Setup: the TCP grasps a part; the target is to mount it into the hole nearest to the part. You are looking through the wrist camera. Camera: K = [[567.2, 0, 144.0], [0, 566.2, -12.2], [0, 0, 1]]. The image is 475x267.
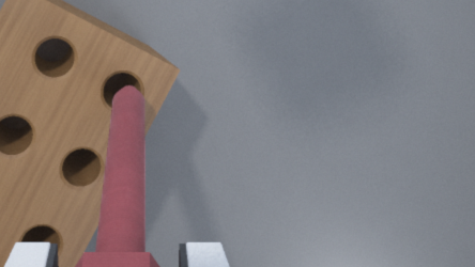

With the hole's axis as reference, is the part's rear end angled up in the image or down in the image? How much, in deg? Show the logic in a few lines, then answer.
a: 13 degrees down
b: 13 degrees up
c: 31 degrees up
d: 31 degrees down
Leading end at (129, 93)
50 mm back along its center line: (122, 212)
If it were straight, that would be at (170, 154)
The difference has a component of 58.1 px down in the image
At about 5.07 px/mm, that's 58.1 / 5.07 = 11.5 mm
Its rear end leans asin(11.5 / 50) = 13° that way, so its leading end points up in the image
Answer: a

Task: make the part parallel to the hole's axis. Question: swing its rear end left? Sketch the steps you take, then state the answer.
Leading end at (129, 93)
50 mm back along its center line: (122, 212)
If it were straight, that would be at (170, 154)
The difference has a component of 46.2 px left
At about 5.1 px/mm, that's 46.2 / 5.1 = 9.1 mm
Its rear end leans asin(9.1 / 50) = 10° that way, so its leading end points right
Answer: no

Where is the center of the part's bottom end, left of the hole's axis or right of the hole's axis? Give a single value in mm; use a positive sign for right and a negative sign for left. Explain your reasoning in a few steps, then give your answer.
Leading end at (129, 93), hole at (122, 92)
Gap along the axis ≈ 3.5 mm
Pushed straight in, it lands at (127, 90)
Its miss has a component of 4.7 px right
Scale that way ≈ 3.48 px/mm
Offset = 4.7 / 3.48 = 1.4 mm
Answer: +1.4

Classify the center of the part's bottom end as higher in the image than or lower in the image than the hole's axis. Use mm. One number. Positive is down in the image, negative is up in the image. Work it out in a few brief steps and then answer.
Leading end at (129, 93), hole at (122, 92)
Gap along the axis ≈ 3.5 mm
Pushed straight in, it lands at (127, 90)
Its miss has a component of 1.2 px up in the image
Scale that way ≈ 3.47 px/mm
Offset = 1.2 / 3.47 = 0.3 mm
Answer: -0.3

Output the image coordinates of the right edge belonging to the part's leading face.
(138, 94)

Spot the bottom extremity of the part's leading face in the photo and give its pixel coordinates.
(129, 101)

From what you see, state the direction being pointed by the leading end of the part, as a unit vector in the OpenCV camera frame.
[0.00, -0.28, 0.96]

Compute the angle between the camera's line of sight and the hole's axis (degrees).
16 degrees

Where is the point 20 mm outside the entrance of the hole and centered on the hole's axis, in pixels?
(134, 110)

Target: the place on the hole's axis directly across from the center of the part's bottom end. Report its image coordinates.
(124, 95)

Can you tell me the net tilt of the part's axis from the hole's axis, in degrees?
17 degrees
